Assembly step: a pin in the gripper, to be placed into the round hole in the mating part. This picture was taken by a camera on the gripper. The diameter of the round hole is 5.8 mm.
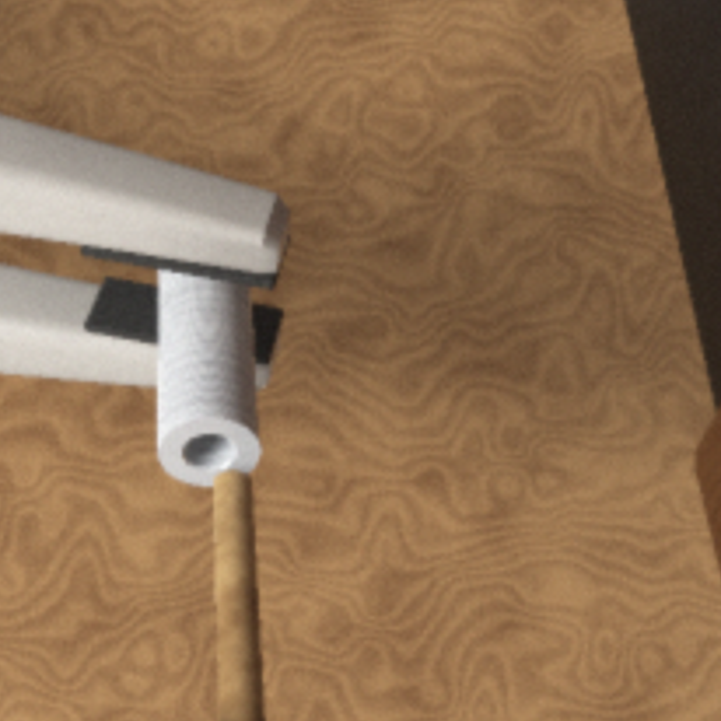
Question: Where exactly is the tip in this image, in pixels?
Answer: (232, 478)
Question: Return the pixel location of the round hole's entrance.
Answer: (209, 452)
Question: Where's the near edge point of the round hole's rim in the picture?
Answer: (208, 435)
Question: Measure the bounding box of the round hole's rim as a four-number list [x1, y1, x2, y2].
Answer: [183, 435, 234, 469]
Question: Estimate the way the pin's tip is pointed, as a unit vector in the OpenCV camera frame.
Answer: [-0.02, -0.68, 0.74]
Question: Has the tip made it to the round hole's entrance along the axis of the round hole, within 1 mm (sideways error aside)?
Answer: Yes
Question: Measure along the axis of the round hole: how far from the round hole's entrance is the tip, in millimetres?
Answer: 0.1 mm
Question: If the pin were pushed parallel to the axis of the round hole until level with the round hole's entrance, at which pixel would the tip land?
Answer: (232, 477)
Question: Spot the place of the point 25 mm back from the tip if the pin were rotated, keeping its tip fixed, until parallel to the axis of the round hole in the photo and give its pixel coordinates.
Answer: (240, 666)
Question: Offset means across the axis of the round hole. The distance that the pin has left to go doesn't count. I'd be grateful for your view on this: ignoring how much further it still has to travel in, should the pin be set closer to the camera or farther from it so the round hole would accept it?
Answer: closer
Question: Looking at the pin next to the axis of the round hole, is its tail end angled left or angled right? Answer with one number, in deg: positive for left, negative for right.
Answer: 0
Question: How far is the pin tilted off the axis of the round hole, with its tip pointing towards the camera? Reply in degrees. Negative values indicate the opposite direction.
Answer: 0
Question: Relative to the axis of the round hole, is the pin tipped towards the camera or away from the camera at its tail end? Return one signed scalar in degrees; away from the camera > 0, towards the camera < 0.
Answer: 0
